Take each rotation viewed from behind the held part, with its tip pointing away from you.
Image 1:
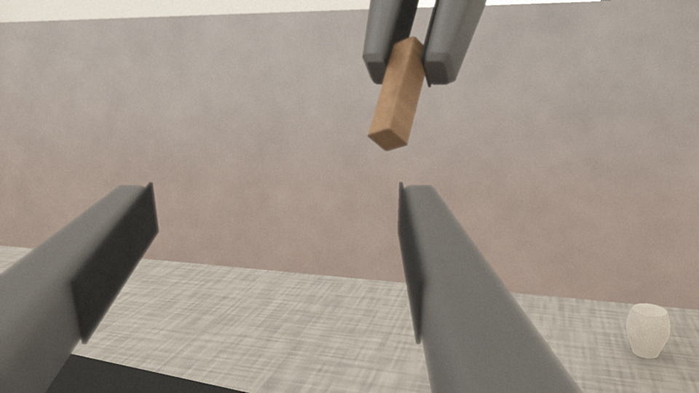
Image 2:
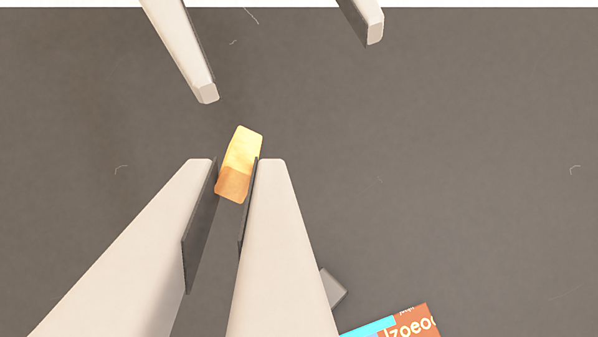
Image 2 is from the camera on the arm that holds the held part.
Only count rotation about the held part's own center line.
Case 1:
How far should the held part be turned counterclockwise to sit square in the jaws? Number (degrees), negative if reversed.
27
